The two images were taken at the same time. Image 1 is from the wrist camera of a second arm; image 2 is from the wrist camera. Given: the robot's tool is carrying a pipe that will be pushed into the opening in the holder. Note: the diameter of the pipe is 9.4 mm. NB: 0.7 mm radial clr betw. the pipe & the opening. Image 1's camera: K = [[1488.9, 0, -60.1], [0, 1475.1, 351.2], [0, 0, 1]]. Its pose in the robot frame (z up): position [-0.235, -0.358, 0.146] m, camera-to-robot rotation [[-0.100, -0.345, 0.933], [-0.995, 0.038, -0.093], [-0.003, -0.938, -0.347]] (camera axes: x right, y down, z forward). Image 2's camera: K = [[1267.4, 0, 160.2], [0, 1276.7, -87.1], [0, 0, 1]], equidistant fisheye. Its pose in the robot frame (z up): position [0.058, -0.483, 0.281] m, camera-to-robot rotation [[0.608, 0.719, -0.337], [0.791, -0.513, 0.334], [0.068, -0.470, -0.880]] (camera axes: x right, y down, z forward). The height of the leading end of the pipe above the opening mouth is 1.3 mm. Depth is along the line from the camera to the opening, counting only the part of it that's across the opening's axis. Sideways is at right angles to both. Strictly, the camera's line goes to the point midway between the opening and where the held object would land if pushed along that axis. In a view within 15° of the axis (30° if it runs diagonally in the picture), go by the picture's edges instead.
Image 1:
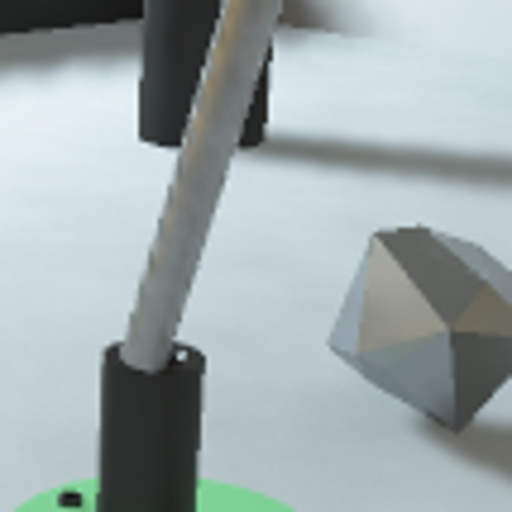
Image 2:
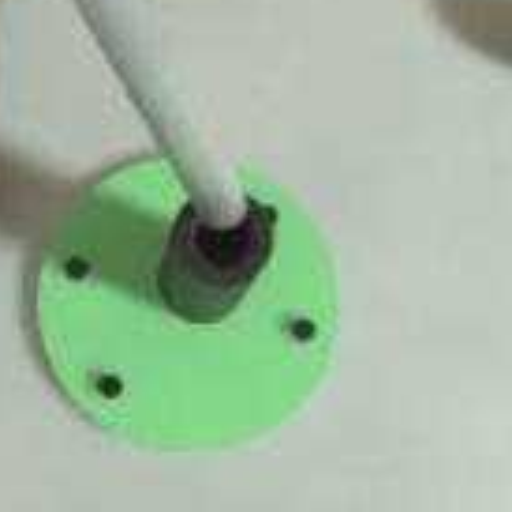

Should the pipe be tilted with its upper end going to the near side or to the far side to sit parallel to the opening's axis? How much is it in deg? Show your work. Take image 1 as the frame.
If it were straight, the pipe would be seen about 70° from end-on
It's seen about 65° from end-on
Its upper end leans 70 - 65 = 5° to the near side, so its bottom points to the far side
=> 5 degrees to the far side
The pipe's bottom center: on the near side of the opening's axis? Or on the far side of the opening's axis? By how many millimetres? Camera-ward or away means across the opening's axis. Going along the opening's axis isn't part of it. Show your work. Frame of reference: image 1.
Image 1: bottom at (142, 359), opening at (153, 355)
Image 2: bottom at (221, 205), opening at (223, 236)
Let g be the gap along the axis, d the offset away from image 1's camera, and s the offset to the right in image 1
s ≈ -2.1 mm
In image 1 it looks -0.7 mm out along the axis: 0.94 g + 0.35 d = -0.7
In image 2 it looks -2.9 mm across the axis (right is positive): 0.76 d - 0.65 s = -2.9
Solving: g = 1.3 mm, d = -5.6 mm
=> 5.6 mm to the near side
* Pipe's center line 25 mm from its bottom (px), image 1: (178, 241)
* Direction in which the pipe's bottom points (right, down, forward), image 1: [-0.20, 0.87, 0.46]
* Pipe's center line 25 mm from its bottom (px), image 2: (202, 168)
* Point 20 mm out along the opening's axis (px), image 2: (236, 210)
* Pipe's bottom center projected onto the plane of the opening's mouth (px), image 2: (221, 206)
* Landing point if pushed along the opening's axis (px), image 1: (142, 365)
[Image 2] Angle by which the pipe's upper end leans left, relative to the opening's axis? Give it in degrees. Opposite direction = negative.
+13
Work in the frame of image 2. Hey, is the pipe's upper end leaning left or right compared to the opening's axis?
Left
